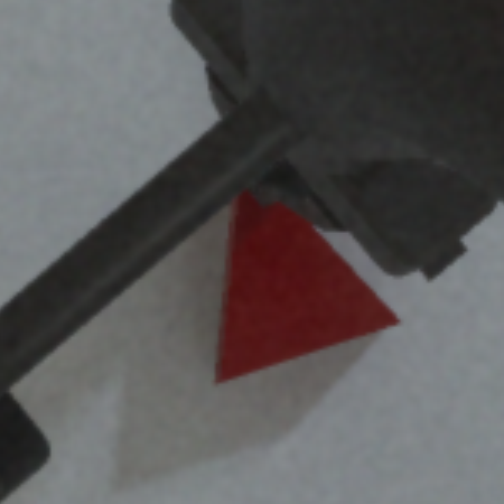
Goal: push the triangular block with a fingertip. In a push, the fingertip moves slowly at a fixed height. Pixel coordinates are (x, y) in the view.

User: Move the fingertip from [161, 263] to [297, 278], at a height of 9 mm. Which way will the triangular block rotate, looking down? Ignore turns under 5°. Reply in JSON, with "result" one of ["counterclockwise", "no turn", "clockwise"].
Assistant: {"result": "clockwise"}
